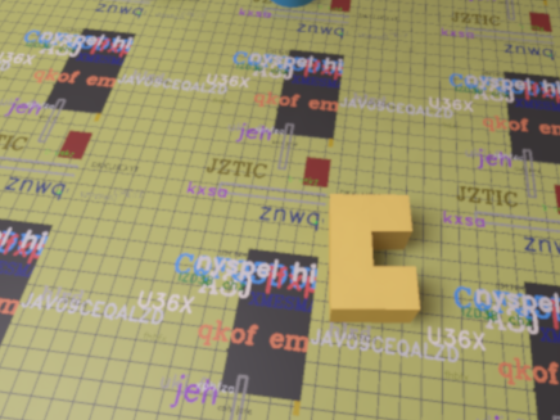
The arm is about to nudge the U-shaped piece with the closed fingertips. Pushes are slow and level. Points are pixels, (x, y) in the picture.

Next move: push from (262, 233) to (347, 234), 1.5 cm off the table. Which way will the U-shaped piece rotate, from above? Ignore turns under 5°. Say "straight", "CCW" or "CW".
CW
